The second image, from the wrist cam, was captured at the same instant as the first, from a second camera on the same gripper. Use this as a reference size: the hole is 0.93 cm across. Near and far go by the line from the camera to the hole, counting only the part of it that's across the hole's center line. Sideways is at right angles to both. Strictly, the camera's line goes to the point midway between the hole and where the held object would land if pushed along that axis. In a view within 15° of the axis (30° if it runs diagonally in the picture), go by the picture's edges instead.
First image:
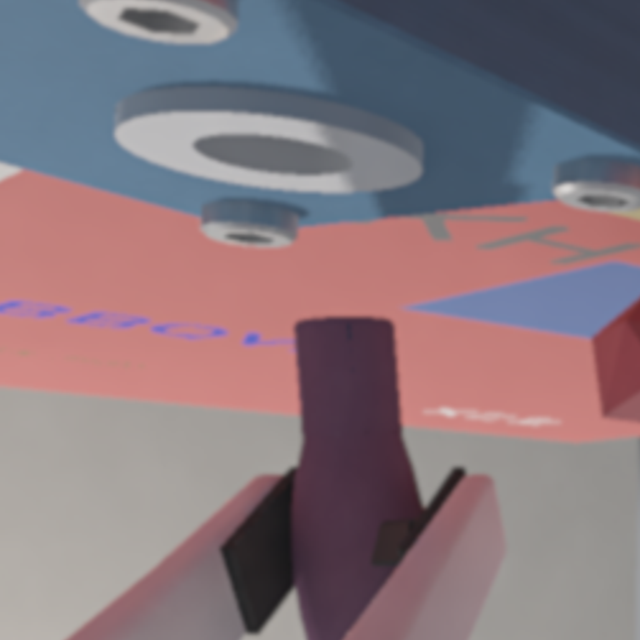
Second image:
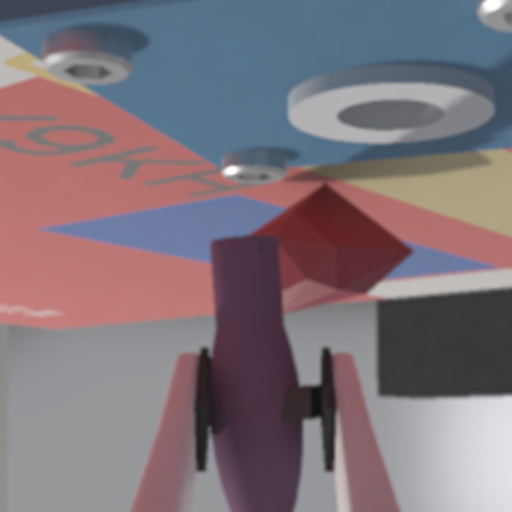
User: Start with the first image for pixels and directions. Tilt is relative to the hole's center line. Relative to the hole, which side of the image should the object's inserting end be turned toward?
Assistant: Right
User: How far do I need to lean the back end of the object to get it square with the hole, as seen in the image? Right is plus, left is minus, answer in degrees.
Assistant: -5°
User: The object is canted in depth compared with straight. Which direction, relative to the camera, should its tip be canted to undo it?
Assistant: Away from the camera
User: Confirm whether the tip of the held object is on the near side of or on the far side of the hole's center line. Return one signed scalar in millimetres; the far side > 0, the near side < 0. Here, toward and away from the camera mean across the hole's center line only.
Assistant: 41.7
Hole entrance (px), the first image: [274, 155]
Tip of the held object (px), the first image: [344, 321]
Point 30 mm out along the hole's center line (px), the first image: [260, 624]
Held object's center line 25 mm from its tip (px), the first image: [365, 598]
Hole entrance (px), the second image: [390, 115]
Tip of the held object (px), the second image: [243, 239]
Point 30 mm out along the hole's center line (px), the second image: [392, 464]
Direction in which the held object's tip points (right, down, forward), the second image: [-0.07, -1.00, -0.01]
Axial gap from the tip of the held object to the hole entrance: 3.5 mm
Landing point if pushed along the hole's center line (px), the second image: [243, 211]
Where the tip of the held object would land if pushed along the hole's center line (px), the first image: [345, 283]
